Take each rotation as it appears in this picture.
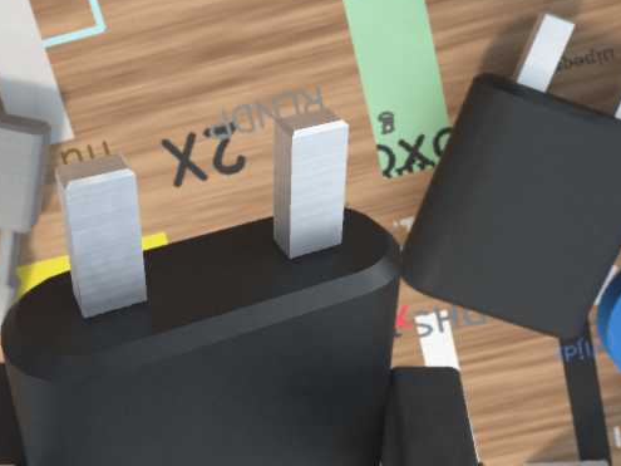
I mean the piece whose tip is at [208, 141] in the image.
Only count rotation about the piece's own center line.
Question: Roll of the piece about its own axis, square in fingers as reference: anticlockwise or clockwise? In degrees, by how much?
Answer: 26.1° anticlockwise
